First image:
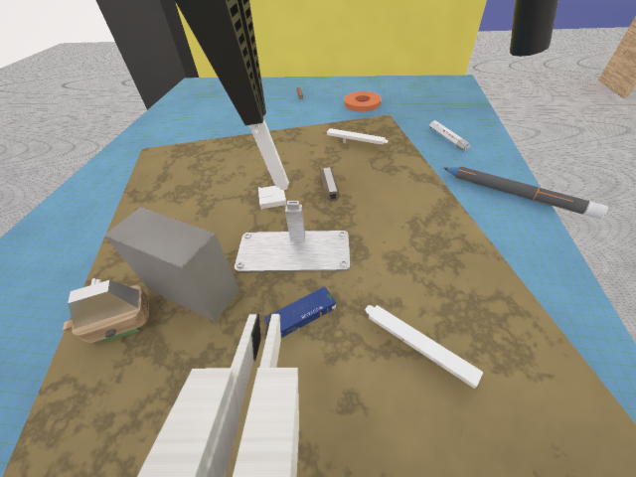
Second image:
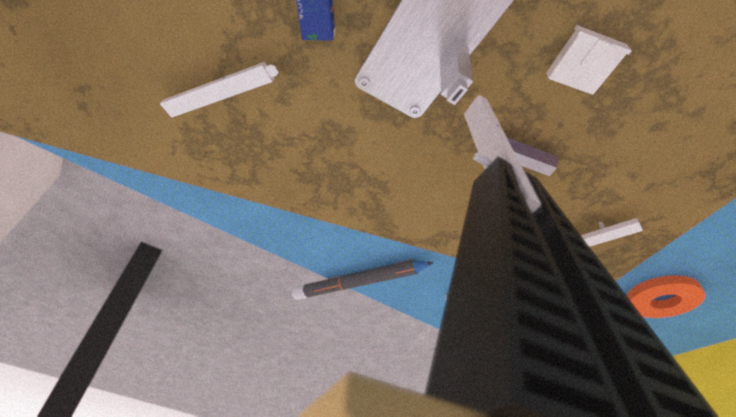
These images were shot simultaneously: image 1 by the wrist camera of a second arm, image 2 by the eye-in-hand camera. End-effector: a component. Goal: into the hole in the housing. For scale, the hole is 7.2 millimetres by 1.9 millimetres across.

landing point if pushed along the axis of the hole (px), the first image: (286, 199)
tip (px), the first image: (284, 189)

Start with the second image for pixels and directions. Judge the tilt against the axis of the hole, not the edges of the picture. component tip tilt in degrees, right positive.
-6.6

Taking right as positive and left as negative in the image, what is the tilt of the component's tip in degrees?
-6.6°
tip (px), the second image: (473, 102)
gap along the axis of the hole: 10.7 mm
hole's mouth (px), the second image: (457, 95)
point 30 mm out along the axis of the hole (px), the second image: (460, 134)
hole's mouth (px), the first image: (292, 202)

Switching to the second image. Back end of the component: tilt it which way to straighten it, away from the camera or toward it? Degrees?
Away from the camera, 8.7°

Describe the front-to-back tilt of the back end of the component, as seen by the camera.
Leaning toward the camera
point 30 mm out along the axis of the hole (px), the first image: (288, 172)
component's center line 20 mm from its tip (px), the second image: (482, 122)
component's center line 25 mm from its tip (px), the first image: (274, 164)

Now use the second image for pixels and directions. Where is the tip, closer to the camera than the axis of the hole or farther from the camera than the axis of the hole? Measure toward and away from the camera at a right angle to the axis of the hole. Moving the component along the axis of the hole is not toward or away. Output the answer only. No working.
closer
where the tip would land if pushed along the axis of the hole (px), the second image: (471, 89)
